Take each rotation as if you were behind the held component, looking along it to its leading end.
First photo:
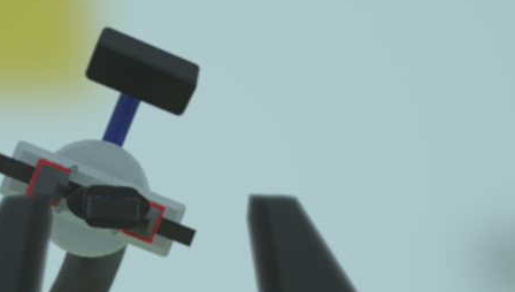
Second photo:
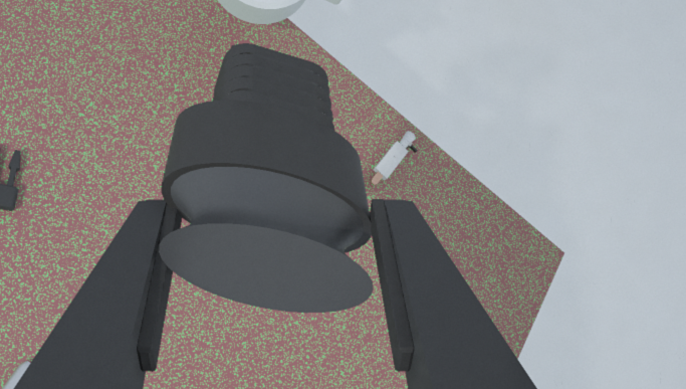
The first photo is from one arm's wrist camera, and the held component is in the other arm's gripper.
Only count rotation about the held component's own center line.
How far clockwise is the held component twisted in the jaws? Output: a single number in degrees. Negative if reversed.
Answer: 18
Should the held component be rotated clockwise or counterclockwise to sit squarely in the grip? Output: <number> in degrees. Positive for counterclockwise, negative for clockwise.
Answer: 18
